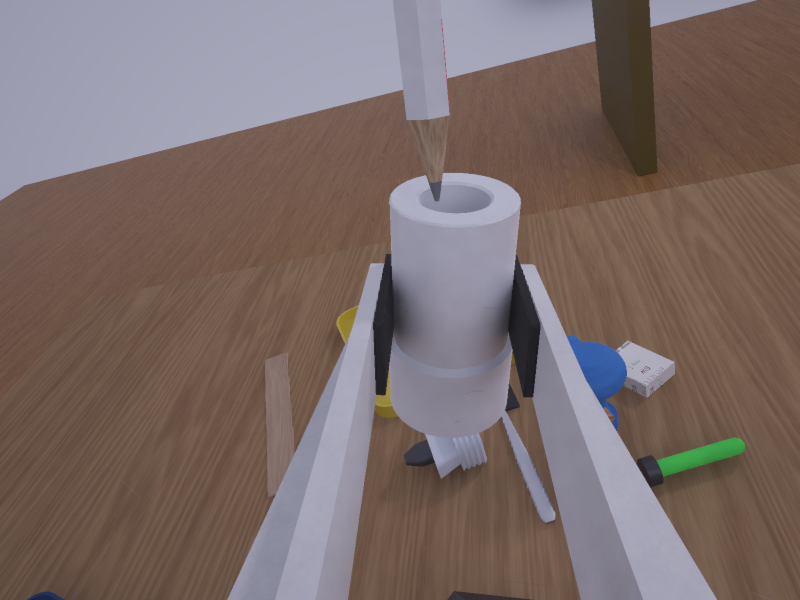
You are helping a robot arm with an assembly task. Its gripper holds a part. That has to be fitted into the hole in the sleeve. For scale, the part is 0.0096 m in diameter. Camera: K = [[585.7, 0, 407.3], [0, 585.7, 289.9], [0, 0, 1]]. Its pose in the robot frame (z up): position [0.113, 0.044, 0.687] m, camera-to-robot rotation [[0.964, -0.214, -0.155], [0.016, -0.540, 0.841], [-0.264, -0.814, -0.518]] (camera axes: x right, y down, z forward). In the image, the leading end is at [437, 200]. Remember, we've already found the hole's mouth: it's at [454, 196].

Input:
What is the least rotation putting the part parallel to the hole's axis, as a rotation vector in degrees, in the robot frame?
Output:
[8, 6, -2]
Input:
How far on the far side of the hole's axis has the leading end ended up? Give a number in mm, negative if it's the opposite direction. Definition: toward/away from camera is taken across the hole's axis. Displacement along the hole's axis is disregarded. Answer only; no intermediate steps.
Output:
-10
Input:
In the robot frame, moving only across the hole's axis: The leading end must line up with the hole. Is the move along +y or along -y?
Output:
+y
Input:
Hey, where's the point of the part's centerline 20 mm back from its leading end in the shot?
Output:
[427, 100]
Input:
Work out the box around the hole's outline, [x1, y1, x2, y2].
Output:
[418, 182, 491, 212]
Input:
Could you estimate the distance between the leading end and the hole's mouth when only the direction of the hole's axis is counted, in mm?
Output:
3 mm
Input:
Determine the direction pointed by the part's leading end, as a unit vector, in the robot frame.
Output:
[-0.14, -0.14, -0.98]
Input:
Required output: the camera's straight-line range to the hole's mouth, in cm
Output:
13.3 cm
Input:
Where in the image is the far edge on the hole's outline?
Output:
[454, 182]
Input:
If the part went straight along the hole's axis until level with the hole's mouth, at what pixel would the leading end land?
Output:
[436, 215]
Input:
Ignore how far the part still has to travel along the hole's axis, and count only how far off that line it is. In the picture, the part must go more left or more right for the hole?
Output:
More right
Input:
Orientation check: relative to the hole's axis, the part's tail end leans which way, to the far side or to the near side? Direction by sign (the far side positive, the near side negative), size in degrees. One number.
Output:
8
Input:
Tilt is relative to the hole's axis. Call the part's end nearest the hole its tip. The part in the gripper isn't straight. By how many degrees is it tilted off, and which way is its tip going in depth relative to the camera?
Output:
8°, tip toward the camera
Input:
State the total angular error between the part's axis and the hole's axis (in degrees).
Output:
10 degrees
